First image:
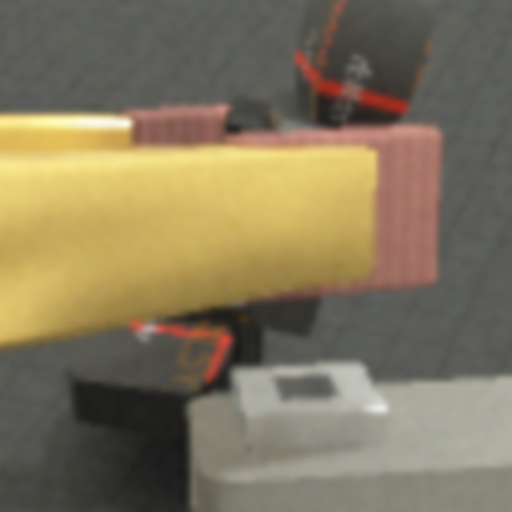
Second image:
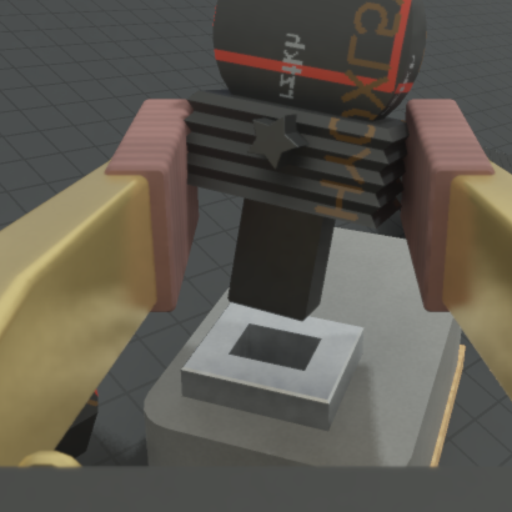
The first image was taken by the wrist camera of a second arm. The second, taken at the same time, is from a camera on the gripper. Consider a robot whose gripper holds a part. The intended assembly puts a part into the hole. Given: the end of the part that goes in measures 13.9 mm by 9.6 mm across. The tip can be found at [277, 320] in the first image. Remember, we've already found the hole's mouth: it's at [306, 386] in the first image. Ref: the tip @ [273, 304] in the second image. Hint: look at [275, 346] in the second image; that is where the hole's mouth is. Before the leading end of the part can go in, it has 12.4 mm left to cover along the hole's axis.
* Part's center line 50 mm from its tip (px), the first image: [366, 21]
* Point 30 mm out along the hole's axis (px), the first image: [302, 212]
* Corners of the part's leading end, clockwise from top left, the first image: [248, 302], [298, 314], [307, 338], [254, 326]
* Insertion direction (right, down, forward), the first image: [0.05, 0.93, 0.35]
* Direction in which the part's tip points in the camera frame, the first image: [-0.25, 0.88, 0.39]
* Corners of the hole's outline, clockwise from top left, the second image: [249, 323], [322, 338], [304, 371], [228, 354]
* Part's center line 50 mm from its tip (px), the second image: [324, 15]
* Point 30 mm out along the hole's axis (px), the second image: [276, 200]
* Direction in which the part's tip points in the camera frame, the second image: [-0.17, 0.97, 0.16]
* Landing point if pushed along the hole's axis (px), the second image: [273, 363]
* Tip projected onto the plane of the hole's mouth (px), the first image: [279, 390]
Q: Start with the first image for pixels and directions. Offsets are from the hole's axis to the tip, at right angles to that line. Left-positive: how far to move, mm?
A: -5 mm
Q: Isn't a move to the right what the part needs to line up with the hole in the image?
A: Yes
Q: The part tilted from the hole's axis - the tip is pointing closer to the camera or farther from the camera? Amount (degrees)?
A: Farther, 2°
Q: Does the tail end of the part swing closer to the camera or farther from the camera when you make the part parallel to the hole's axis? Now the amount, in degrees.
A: Farther, 2°
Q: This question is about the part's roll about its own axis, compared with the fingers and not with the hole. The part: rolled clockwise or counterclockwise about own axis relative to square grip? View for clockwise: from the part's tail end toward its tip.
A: Clockwise
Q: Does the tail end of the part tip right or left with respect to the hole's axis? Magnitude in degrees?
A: Right, 18°
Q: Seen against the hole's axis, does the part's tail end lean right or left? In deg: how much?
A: Right, 18°
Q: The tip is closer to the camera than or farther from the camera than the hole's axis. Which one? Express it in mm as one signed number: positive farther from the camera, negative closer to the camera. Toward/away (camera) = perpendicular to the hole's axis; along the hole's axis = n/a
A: -2
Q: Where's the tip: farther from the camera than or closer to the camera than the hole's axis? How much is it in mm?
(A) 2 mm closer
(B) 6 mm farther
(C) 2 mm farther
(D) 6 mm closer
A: A
